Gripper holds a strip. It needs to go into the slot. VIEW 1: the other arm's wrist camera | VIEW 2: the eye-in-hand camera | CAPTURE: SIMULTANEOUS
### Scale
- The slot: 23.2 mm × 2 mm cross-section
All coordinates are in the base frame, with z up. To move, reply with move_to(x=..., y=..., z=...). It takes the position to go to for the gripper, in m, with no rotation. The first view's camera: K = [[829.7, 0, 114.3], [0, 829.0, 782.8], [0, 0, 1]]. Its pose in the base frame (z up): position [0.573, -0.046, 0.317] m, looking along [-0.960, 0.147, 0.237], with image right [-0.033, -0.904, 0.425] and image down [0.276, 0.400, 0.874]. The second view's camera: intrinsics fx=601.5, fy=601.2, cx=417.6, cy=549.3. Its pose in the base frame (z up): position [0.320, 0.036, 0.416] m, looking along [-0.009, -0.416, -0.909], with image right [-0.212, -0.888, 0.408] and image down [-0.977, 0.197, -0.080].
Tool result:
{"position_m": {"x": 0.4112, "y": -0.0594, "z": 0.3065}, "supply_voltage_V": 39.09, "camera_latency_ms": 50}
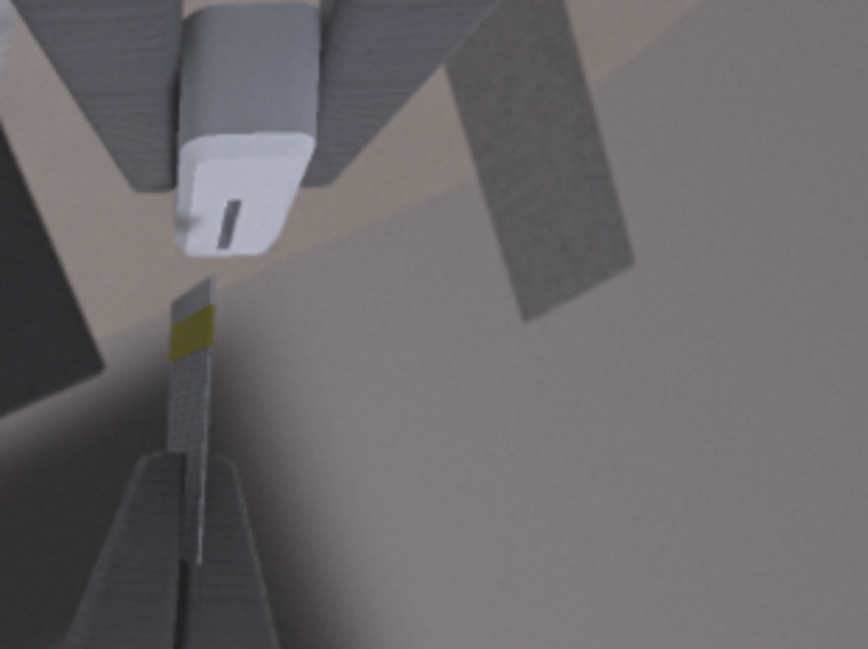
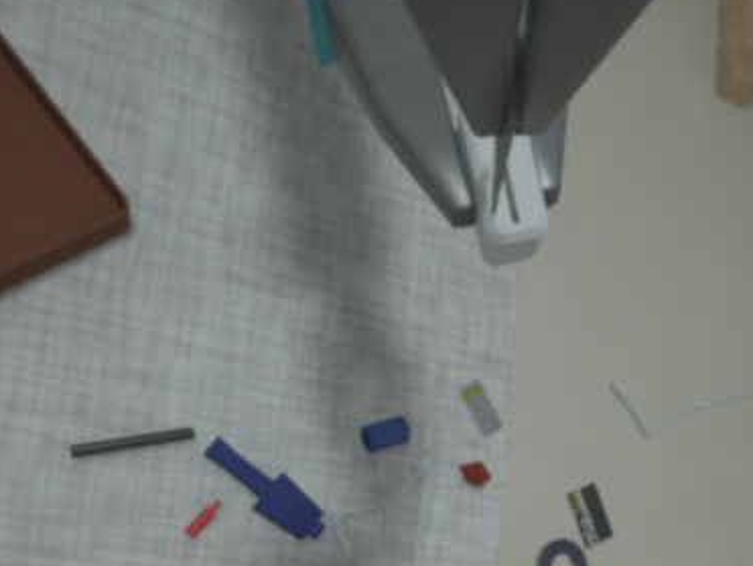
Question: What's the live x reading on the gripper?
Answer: 0.4112 m

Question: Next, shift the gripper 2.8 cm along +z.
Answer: move_to(x=0.4112, y=-0.0594, z=0.3345)
